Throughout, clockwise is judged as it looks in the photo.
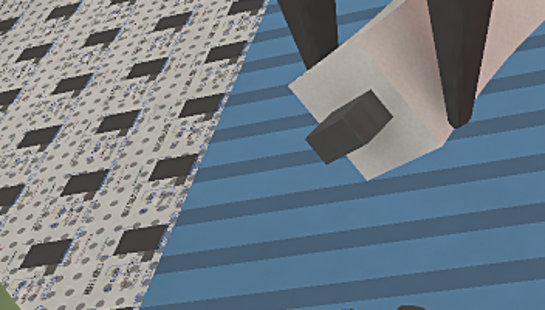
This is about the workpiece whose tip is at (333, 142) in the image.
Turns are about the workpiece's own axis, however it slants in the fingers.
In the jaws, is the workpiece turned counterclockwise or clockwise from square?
Counterclockwise
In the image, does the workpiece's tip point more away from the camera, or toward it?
Toward
